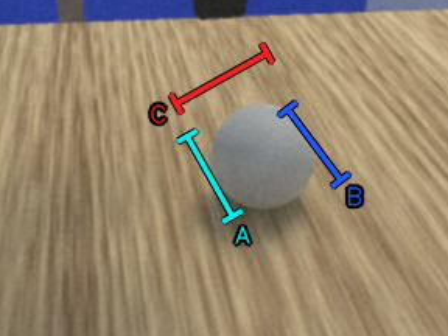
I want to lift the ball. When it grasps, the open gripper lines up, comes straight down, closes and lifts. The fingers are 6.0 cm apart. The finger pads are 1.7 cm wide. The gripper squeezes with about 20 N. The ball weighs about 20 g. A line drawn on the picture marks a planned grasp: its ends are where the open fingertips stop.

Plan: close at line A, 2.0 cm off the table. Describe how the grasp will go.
A finger catches its edge, and pushes it aside.
